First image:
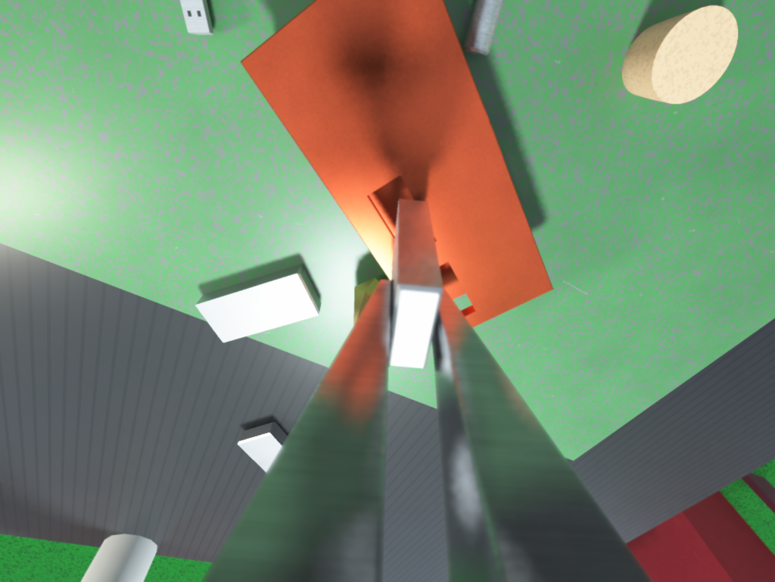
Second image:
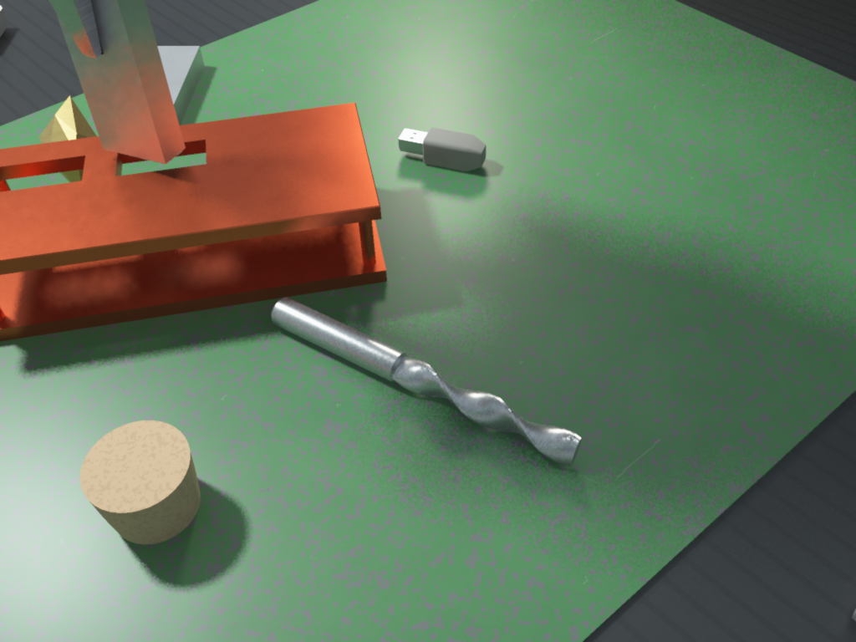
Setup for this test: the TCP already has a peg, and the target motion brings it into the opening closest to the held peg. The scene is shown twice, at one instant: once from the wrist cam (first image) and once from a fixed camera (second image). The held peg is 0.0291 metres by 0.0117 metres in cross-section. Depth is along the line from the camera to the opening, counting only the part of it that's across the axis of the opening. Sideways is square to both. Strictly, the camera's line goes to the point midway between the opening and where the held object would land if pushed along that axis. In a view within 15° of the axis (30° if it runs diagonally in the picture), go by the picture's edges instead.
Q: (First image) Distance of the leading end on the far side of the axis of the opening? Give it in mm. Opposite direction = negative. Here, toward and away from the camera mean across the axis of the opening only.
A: 5.1
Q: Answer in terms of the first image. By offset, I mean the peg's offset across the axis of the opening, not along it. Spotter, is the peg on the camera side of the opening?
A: No
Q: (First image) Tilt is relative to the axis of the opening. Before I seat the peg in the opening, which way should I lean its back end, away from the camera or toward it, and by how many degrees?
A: Toward the camera, by 2 degrees.
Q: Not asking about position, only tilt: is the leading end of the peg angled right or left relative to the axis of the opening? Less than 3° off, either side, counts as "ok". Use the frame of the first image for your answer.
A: Right
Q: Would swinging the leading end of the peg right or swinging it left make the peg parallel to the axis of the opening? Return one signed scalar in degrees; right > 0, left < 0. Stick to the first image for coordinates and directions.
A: -5
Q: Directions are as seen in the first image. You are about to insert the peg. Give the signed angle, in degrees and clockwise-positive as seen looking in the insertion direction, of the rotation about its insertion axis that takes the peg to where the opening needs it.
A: -36°
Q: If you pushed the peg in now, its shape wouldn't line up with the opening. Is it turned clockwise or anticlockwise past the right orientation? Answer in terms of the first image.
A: It's turned clockwise past it.
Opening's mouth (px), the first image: [403, 219]
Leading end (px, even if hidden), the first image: [408, 232]
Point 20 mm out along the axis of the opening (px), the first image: [408, 237]
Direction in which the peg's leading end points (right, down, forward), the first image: [0.03, -0.58, 0.81]
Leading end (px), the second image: [145, 151]
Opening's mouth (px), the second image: [161, 157]
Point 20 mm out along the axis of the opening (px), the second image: [146, 111]
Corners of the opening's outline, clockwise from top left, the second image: [117, 151], [205, 139], [206, 163], [115, 176]
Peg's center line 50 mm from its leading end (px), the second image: [104, 19]
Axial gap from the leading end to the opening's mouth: 3.3 mm
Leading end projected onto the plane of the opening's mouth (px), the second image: [147, 158]
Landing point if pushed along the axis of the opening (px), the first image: [408, 229]
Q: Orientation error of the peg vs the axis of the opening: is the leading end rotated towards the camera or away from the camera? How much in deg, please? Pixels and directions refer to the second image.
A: Towards, 6°
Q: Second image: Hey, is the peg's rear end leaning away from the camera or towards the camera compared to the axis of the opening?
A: Away
